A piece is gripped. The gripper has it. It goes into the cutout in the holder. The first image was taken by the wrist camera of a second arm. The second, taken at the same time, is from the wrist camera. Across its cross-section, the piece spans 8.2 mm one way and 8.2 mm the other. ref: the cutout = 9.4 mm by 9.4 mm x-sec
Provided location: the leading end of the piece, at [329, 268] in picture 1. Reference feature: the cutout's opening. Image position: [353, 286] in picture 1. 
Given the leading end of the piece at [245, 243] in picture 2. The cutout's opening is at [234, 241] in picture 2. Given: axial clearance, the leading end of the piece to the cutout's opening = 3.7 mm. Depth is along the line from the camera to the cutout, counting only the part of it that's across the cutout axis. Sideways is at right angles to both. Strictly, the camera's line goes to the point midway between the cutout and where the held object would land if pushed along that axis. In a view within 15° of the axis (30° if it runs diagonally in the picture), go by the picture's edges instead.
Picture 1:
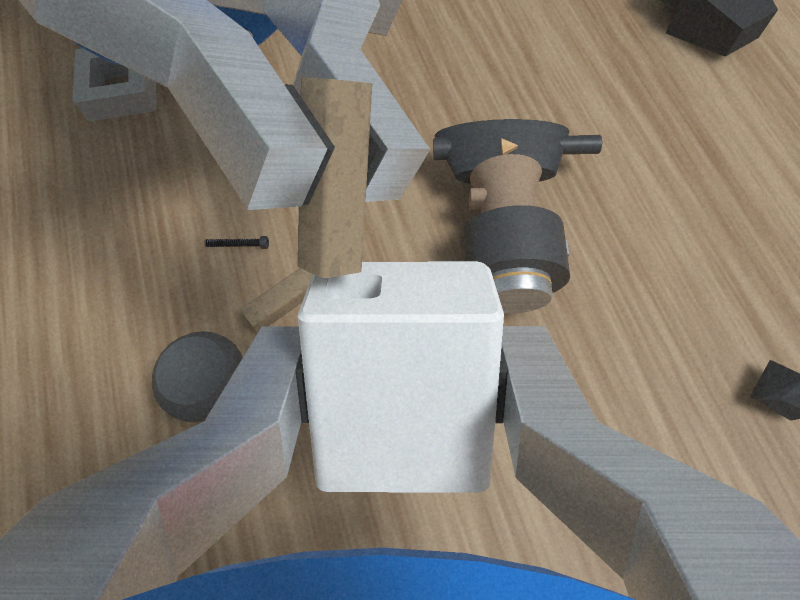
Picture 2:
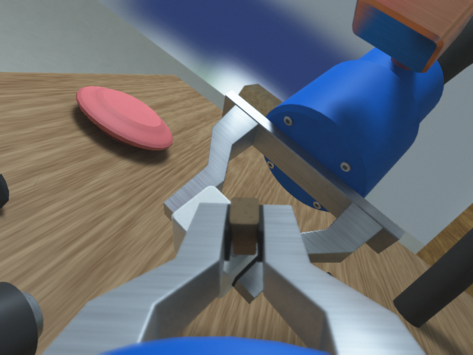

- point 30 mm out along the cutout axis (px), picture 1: [343, 100]
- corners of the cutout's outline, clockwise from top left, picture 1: [330, 274], [382, 274], [380, 298], [322, 298]
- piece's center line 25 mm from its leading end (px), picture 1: [335, 110]
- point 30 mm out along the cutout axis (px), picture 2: [247, 205]
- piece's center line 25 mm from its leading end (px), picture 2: [244, 216]
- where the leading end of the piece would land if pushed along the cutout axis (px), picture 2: [243, 247]
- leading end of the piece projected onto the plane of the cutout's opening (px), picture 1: [331, 288]

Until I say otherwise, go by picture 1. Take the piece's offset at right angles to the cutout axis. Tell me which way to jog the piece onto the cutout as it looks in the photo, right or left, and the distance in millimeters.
Right, 3.9 millimeters

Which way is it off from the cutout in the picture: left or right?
Left

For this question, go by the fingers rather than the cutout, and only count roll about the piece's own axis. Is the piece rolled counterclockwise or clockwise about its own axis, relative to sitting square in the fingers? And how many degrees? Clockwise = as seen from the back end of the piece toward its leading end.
0°

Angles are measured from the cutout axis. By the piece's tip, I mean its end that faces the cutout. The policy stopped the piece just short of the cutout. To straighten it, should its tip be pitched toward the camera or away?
Its tip should be pitched away from the camera.

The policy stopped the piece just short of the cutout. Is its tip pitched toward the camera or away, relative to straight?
Its tip is pitched toward the camera.

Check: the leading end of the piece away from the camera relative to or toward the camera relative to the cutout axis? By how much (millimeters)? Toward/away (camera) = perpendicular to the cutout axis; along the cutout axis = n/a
toward, 0.5 mm

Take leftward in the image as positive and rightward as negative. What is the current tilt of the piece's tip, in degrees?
6°
